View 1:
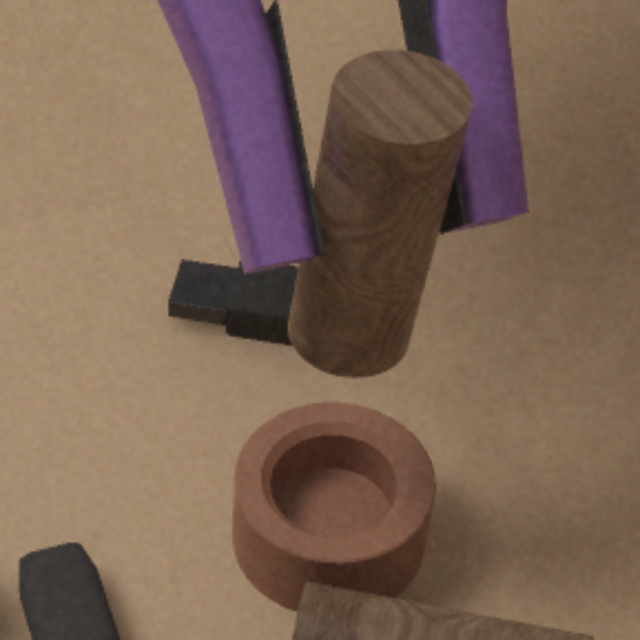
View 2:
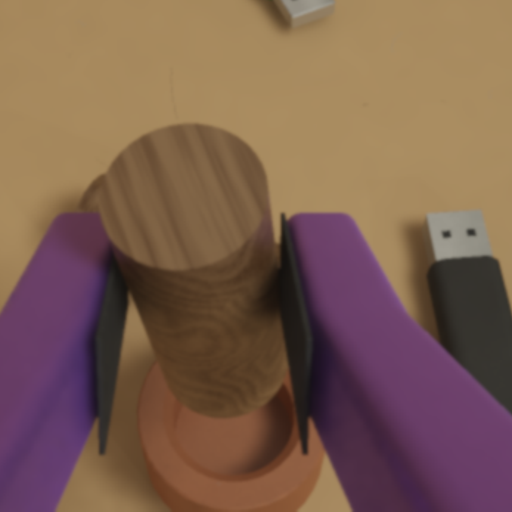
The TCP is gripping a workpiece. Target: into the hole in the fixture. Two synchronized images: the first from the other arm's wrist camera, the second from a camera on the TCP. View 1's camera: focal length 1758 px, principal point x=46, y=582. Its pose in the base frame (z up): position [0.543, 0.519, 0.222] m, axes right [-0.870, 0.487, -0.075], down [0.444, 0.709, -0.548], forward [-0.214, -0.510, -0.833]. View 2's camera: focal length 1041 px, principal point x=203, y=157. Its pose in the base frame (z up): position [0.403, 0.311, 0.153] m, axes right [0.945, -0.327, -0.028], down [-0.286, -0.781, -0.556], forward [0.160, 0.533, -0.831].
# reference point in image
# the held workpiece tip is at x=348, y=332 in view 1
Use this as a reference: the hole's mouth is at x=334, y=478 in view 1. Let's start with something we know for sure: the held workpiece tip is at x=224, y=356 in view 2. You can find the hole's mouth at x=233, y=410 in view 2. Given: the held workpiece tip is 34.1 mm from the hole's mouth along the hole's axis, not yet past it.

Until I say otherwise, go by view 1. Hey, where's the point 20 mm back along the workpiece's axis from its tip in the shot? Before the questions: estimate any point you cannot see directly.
x=369, y=241
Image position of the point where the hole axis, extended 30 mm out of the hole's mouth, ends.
x=345, y=367
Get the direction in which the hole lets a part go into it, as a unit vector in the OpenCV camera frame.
[0.07, 0.55, 0.83]
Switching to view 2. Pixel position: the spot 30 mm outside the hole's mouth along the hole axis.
x=232, y=343
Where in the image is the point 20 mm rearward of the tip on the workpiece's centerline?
x=210, y=299
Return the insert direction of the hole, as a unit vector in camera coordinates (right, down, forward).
[0.03, 0.56, 0.83]
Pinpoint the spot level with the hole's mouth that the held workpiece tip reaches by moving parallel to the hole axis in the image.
x=226, y=431
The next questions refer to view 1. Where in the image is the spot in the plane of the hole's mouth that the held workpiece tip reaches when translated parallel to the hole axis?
x=335, y=460
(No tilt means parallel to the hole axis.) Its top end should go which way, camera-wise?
Toward the camera.
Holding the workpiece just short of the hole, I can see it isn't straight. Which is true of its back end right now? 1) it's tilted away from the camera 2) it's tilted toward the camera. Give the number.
1
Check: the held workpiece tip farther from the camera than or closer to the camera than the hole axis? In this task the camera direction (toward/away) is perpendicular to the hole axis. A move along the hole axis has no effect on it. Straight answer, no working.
Farther
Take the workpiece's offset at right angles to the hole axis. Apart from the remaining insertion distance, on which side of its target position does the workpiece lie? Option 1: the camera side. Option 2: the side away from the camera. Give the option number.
2
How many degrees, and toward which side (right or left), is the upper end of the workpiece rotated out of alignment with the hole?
5° to the right
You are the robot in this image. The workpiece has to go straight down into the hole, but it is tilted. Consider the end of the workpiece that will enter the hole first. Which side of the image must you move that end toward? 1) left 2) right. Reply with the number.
2
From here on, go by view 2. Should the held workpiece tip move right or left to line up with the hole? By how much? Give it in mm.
1.3 mm right
